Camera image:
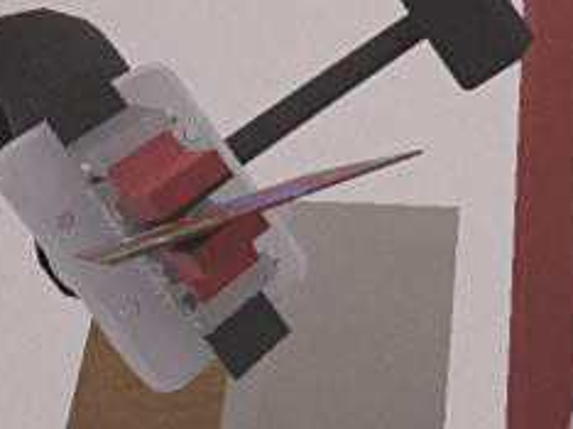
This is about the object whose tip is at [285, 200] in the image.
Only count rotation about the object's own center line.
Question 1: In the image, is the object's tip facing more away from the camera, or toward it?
toward
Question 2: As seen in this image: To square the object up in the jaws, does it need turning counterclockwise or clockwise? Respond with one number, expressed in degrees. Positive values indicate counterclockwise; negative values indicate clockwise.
21
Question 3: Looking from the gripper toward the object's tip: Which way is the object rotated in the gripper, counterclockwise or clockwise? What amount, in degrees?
21 degrees counterclockwise
